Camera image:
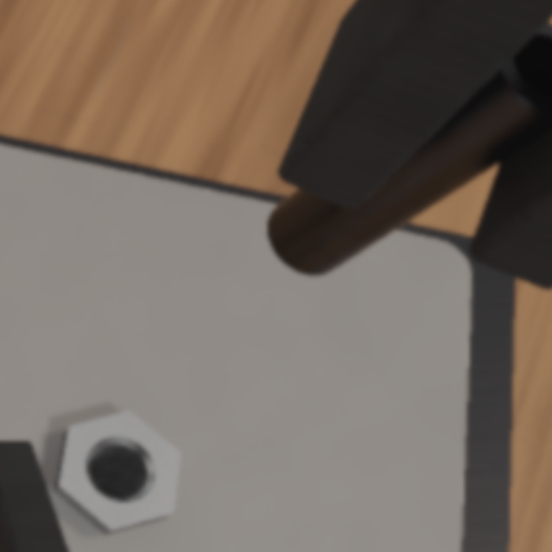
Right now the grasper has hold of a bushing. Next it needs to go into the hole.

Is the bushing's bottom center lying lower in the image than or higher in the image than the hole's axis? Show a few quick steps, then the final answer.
Bottom at (306, 236), hole at (120, 469)
Gap along the axis ≈ 64.2 mm
Pushed straight in, it lands at (94, 455)
Its miss has a component of 13.6 px up in the image
Scale that way ≈ 6.0 px/mm
Offset = 13.6 / 6.0 = 2.3 mm
So: Higher
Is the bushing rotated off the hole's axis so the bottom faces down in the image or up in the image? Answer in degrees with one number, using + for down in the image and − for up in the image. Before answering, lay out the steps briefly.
Bottom at (306, 236)
20 mm back along its center line: (464, 123)
If it were straight, that would be at (430, 108)
The difference has a component of 14.3 px down in the image
At about 10.31 px/mm, that's 14.3 / 10.31 = 1.4 mm
Its back end leans asin(1.4 / 20) = 4° that way, so its bottom points up in the image
So: -4
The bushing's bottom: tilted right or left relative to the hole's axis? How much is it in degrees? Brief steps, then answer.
Bottom at (306, 236)
20 mm back along its center line: (464, 123)
If it were straight, that would be at (430, 108)
The difference has a component of 32.0 px right
At about 11.89 px/mm, that's 32.0 / 11.89 = 2.7 mm
Its back end leans asin(2.7 / 20) = 8° that way, so its bottom points left
So: Left, 8 degrees
